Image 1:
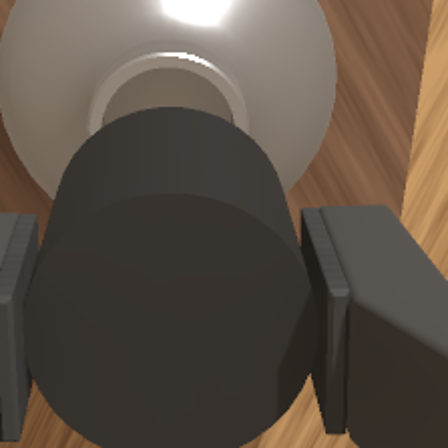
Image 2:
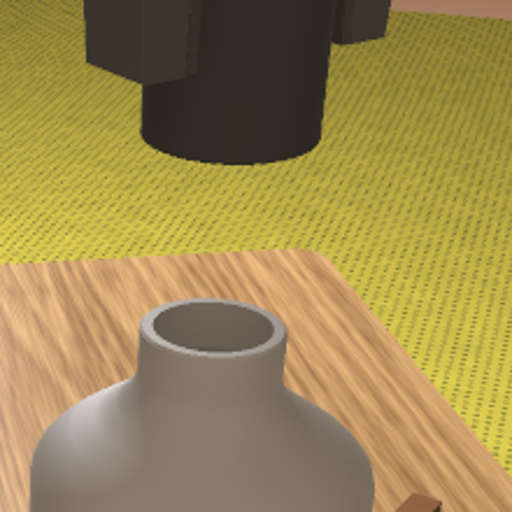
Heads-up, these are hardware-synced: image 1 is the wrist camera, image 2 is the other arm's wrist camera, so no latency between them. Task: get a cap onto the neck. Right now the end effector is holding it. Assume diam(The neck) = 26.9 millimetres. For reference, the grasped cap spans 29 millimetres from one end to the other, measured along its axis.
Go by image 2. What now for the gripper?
It's lined up and straight, so slide it straight on.
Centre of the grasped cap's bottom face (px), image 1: (170, 217)
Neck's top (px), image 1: (168, 132)
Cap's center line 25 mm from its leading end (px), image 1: (170, 312)
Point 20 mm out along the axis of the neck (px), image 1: (169, 176)
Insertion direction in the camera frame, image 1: [-0.01, -0.22, 0.97]
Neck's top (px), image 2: (213, 326)
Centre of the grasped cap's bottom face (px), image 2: (229, 135)
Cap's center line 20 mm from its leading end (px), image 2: (239, 12)
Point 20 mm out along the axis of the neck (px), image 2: (222, 219)
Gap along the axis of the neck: 34.7 mm
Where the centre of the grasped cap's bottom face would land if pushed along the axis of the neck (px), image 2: (213, 326)
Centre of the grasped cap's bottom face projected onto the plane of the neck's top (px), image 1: (168, 132)
